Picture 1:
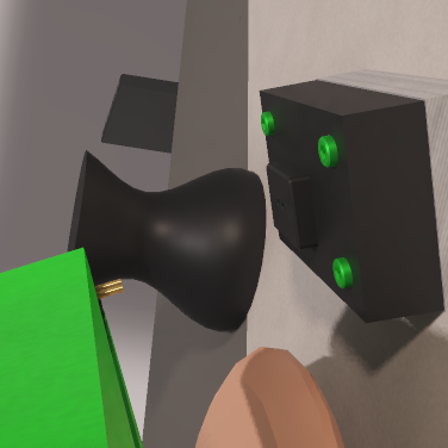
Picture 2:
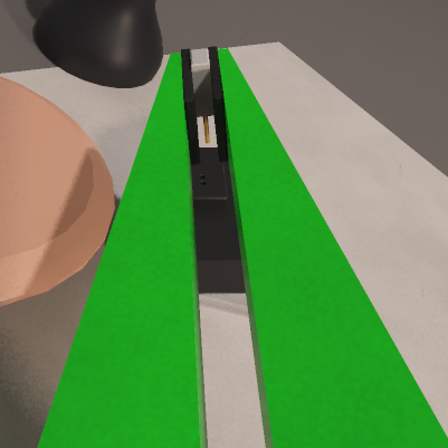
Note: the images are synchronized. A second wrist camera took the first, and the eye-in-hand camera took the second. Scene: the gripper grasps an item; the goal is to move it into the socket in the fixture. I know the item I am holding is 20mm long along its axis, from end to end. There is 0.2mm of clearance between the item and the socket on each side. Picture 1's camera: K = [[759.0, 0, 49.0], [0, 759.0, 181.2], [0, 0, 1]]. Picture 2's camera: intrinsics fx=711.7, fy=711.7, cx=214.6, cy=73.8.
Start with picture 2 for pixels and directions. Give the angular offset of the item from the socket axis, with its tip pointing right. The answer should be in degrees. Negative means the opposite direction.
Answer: 7
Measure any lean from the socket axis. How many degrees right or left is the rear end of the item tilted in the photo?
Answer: 7° left.
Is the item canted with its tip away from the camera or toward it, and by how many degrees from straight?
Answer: Tip away from the camera, 2°
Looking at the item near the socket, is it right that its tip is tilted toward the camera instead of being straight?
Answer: No
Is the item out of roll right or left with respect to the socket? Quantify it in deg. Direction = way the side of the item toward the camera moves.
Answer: Unclear from this view: probably between 21° left and 9° right. A closer look or another angle would help.
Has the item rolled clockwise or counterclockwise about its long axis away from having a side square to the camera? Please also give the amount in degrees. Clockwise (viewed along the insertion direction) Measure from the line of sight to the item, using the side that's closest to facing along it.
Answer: Can't tell exactly from this view: probably between 9° clockwise and 21° counterclockwise. A closer look or another angle would help.
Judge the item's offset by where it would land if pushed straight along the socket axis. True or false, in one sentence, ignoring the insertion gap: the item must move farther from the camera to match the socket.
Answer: True, it must move farther from the camera.
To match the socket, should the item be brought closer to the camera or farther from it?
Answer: Farther
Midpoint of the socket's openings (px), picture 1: (280, 205)
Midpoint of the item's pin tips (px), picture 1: (121, 285)
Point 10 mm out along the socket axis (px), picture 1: (220, 215)
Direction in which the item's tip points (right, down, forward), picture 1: [0.95, -0.30, -0.06]
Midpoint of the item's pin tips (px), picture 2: (207, 138)
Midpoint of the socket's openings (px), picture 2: (202, 179)
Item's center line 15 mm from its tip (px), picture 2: (201, 77)
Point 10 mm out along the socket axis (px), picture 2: (204, 147)
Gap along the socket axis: 28.3 mm
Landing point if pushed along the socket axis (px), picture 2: (201, 239)
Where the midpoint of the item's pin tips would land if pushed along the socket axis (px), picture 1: (325, 250)
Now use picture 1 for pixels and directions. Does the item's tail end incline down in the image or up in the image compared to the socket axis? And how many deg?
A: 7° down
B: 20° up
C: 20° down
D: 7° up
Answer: A
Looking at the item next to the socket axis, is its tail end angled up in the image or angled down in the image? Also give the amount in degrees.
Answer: Down, 7°
